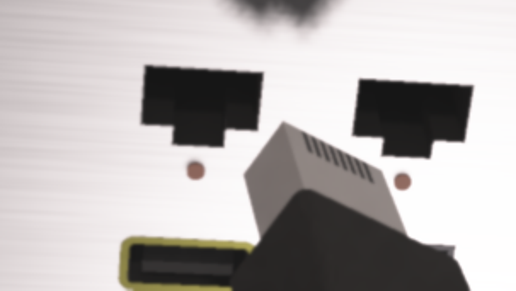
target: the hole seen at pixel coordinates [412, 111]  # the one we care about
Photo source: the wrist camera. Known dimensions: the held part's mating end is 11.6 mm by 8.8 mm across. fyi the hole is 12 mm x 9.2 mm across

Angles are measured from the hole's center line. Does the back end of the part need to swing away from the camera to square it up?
No
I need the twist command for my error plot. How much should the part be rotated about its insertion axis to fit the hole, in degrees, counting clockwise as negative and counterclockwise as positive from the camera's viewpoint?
29.2°
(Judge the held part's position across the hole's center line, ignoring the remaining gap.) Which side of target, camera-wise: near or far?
Near.
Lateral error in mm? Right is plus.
-10.5 mm
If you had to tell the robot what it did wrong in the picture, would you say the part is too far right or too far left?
I'd say it's too far left.
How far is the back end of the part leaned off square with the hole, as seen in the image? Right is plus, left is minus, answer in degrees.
7.8°
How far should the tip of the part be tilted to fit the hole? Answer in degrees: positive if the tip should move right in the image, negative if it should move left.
+7.8°
